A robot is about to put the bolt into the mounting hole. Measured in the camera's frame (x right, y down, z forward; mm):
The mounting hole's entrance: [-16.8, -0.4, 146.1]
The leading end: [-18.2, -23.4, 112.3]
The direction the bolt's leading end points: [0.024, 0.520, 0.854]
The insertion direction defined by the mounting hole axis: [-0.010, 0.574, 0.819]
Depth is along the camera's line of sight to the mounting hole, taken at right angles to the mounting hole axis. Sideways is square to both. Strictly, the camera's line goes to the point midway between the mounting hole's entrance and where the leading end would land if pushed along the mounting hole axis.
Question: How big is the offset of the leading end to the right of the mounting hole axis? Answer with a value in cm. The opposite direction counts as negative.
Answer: -0.19

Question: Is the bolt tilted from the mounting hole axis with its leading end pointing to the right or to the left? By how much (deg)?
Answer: 3° right

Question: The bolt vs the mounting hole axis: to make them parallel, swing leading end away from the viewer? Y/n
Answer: no
